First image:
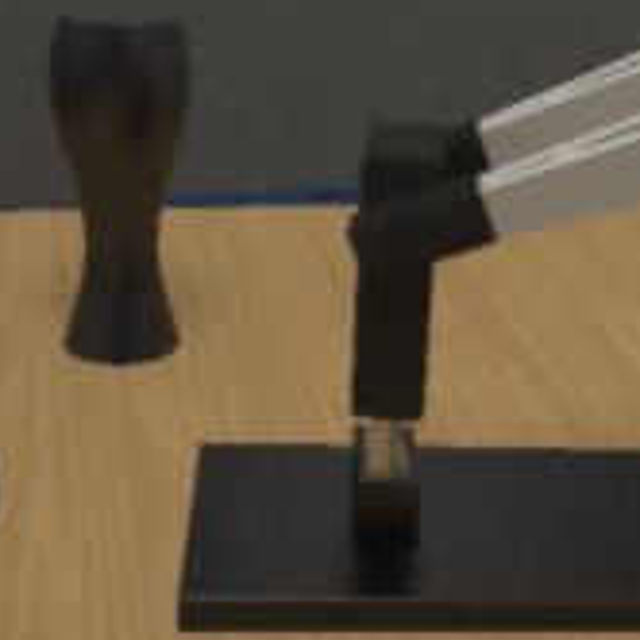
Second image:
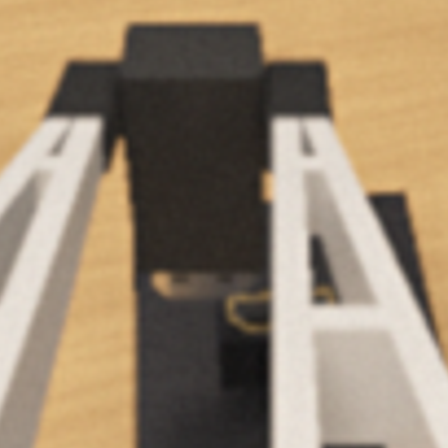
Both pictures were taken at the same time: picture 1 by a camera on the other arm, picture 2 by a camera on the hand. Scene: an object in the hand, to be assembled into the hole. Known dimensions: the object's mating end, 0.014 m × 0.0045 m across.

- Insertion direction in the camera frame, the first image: [-0.07, 0.94, 0.34]
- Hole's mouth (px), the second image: (282, 310)
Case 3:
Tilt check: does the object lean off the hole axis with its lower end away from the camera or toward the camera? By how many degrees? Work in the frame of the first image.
0°
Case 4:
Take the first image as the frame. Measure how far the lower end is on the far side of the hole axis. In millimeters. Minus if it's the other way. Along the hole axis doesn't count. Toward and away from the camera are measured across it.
-11.1
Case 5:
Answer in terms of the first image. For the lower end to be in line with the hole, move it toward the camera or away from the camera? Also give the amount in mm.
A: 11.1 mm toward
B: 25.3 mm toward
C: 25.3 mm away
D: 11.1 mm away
D
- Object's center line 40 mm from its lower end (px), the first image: (401, 189)
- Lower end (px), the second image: (204, 284)
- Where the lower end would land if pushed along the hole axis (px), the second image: (205, 311)
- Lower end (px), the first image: (386, 449)
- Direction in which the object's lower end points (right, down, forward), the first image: [-0.07, 0.94, 0.34]
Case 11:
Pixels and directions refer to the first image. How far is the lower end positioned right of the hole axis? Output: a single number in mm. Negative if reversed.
0.0
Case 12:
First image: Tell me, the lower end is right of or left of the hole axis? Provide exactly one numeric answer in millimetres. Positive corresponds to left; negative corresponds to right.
0.0
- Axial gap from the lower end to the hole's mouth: 6.6 mm
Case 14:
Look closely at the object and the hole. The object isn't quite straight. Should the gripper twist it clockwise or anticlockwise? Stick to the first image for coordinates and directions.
anticlockwise
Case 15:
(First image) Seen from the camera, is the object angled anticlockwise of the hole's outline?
No
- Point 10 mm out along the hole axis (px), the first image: (389, 394)
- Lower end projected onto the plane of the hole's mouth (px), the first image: (384, 489)
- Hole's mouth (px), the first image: (386, 453)
